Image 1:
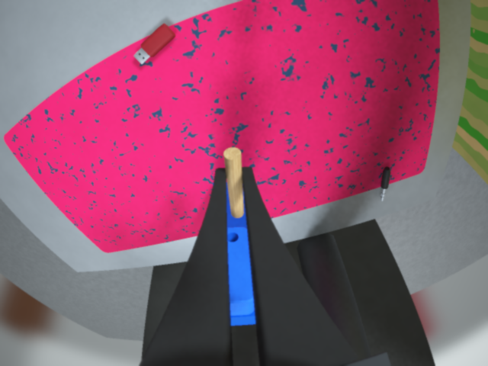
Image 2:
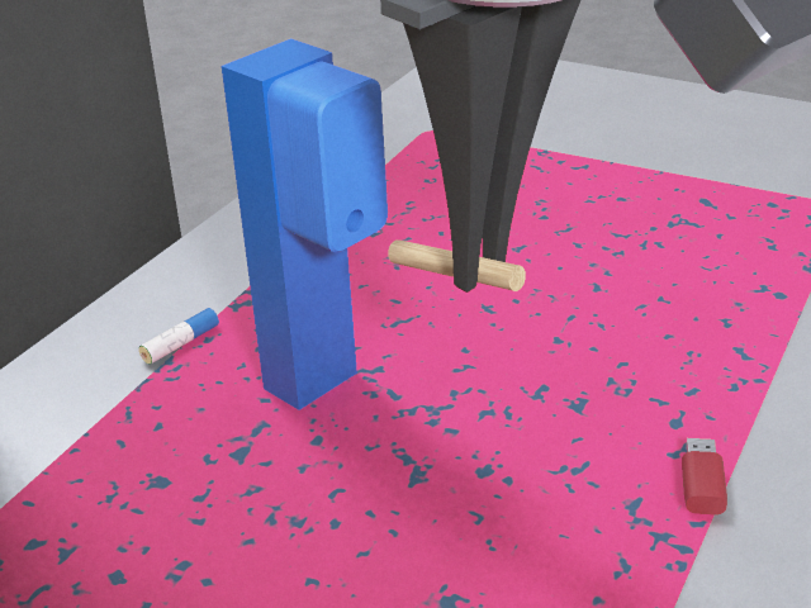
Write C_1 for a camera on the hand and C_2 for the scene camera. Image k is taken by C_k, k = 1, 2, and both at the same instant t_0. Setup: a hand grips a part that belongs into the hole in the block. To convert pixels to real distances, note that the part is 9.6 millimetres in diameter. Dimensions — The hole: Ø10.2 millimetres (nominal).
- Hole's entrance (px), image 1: [232, 237]
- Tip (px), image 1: [237, 212]
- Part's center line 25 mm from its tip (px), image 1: [235, 192]
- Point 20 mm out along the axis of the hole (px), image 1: [231, 221]
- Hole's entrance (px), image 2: [355, 220]
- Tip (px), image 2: [396, 251]
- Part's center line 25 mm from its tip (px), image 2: [442, 261]
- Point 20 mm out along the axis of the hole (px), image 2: [389, 236]
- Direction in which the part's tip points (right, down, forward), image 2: [-0.73, -0.19, 0.66]
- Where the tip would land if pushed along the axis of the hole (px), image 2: [346, 228]
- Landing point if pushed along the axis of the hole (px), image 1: [238, 235]
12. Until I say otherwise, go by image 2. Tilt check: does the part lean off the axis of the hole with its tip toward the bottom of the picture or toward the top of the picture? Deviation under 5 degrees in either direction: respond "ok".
Down
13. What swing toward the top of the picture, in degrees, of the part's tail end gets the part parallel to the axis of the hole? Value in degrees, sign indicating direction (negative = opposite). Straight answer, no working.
-8.7
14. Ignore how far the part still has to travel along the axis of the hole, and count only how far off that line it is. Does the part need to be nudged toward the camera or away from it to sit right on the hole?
Away from it
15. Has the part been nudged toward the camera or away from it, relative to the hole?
Toward it
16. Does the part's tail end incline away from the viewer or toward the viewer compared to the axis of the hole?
Toward
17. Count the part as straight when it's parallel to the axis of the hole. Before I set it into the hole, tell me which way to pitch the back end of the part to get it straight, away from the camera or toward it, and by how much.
Away from the camera by 5.6°
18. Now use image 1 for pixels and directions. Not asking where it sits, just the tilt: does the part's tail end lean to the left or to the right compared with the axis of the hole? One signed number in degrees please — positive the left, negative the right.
1.4
